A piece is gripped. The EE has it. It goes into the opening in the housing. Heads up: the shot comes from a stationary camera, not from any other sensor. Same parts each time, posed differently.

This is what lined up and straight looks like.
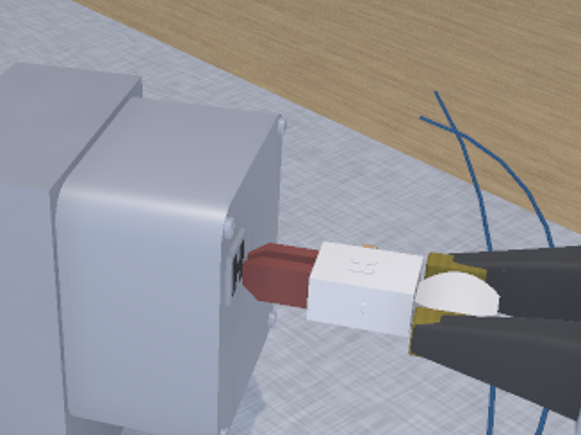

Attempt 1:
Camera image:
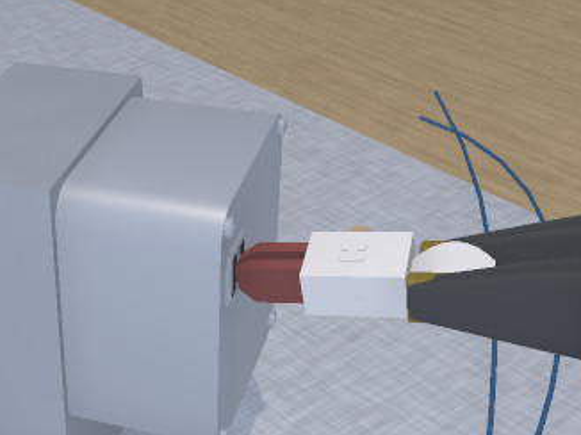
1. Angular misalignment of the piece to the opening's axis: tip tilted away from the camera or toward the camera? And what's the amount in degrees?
Away, 4°
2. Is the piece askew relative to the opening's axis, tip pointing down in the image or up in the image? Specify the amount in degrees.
Down, 8°
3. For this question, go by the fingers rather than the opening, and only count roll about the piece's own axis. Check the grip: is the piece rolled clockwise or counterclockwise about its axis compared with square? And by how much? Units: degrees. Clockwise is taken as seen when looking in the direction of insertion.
Counterclockwise, 20°
